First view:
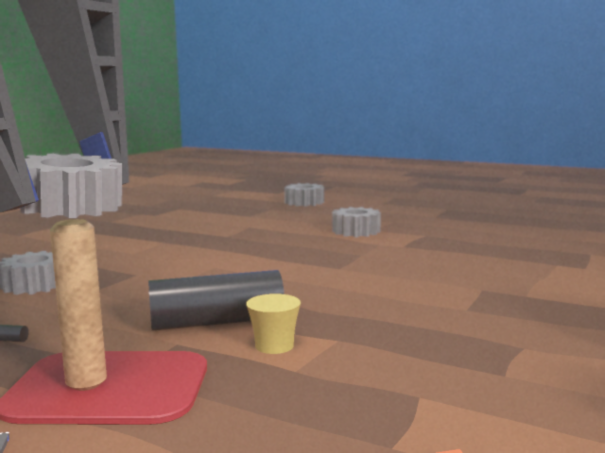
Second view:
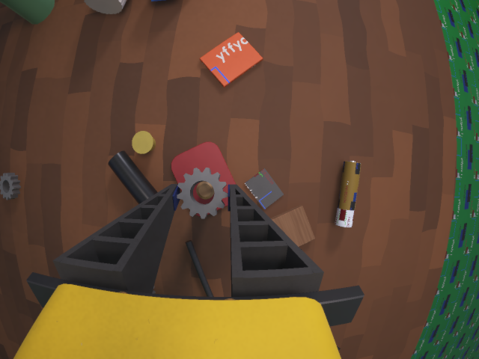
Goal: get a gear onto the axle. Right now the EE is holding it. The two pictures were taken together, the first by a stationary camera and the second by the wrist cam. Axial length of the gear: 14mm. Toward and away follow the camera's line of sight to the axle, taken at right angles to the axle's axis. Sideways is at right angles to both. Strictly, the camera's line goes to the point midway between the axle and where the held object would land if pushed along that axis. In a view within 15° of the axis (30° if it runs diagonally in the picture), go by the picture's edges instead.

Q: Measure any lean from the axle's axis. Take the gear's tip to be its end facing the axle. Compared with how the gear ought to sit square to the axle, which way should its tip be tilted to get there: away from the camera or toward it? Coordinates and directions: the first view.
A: Toward it

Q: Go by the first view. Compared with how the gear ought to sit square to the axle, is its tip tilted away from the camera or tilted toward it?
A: Away from the camera

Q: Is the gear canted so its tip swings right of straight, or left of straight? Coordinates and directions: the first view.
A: Left

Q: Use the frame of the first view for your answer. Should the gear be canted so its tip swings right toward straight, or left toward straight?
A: Right
